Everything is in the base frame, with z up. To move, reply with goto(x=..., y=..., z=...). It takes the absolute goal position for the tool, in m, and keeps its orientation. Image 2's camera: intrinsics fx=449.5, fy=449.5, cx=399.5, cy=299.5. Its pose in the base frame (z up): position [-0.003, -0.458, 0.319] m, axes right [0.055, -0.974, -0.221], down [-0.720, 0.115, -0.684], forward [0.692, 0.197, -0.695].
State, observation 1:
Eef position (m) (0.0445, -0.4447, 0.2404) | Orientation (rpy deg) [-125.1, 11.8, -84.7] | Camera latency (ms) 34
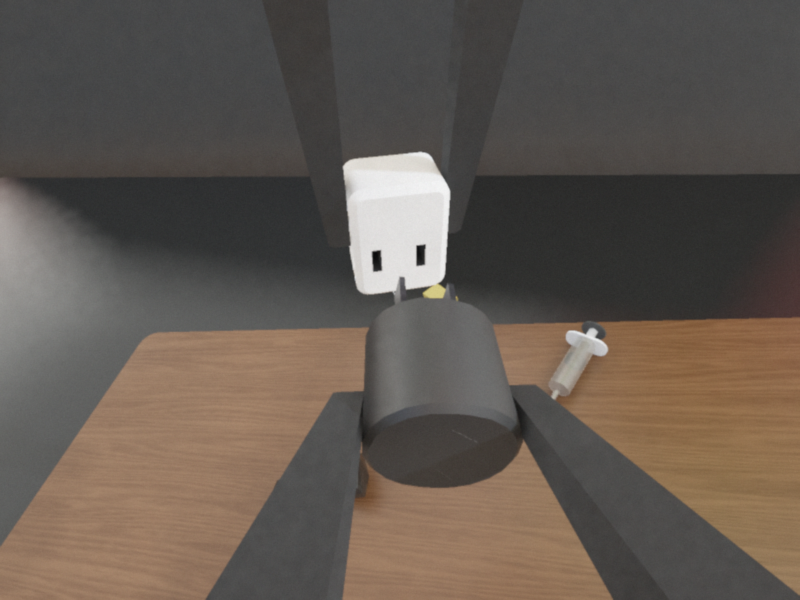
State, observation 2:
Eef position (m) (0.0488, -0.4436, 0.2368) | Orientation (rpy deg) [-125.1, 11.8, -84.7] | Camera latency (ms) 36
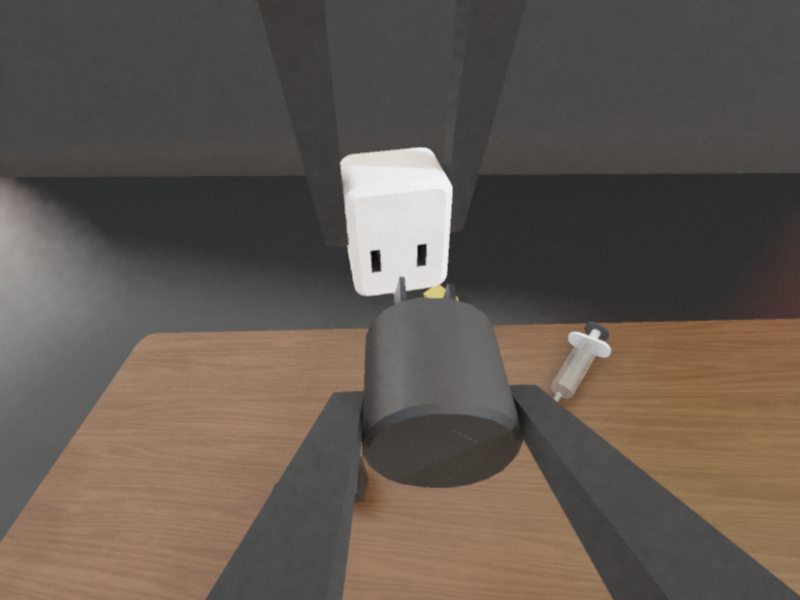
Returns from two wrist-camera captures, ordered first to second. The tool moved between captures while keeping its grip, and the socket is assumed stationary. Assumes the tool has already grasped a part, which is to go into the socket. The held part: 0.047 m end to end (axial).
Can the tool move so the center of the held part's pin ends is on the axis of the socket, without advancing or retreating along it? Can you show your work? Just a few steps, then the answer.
Now at (0.0488, -0.4436, 0.2368)
Move by (-0.0009, 0.0036, 0.0032)
x: 0.0488 - 0.0009 = 0.0479
y: -0.4436 + 0.0036 = -0.4400
z: 0.2368 + 0.0032 = 0.2400
Answer: goto(x=0.0479, y=-0.4400, z=0.2400)
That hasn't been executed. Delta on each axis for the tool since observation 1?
(0.0043, 0.0011, -0.0036)
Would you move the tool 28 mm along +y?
goto(x=0.0488, y=-0.4156, z=0.2368)
